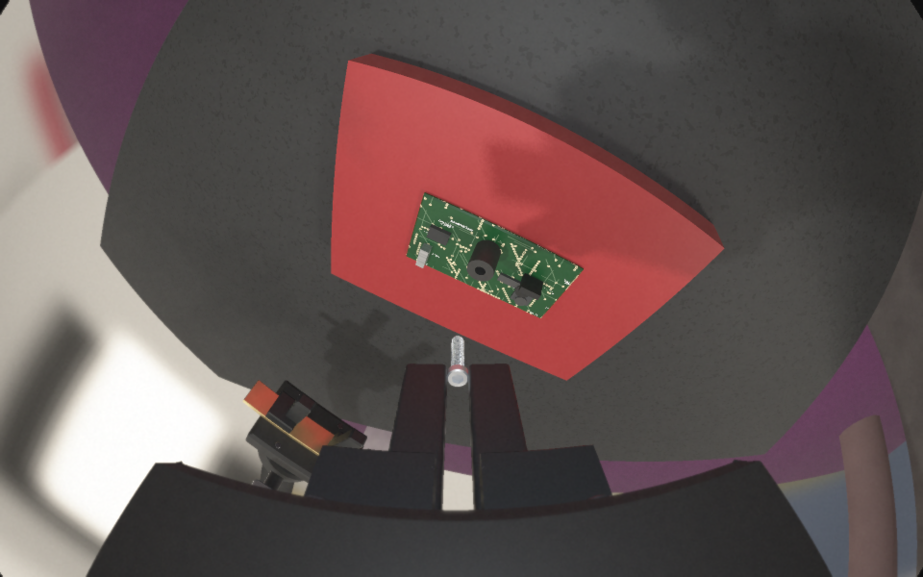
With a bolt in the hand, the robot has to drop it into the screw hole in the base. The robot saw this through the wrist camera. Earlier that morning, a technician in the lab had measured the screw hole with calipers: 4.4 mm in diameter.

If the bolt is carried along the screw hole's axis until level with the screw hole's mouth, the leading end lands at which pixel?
[484, 271]
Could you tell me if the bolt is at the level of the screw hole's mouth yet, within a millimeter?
no
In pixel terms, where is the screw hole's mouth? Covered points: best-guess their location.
[480, 271]
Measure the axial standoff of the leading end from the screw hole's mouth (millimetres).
34.6
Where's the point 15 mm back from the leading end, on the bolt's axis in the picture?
[457, 367]
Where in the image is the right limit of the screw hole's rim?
[485, 273]
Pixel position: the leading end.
[457, 340]
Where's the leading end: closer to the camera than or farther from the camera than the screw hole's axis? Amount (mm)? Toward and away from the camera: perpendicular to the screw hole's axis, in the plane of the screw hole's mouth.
0.6 mm closer
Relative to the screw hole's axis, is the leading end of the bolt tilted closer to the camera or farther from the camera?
farther
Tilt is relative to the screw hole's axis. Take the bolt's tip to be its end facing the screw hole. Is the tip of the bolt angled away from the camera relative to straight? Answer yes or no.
yes
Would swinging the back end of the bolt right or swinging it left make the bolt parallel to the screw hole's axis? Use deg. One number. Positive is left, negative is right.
11
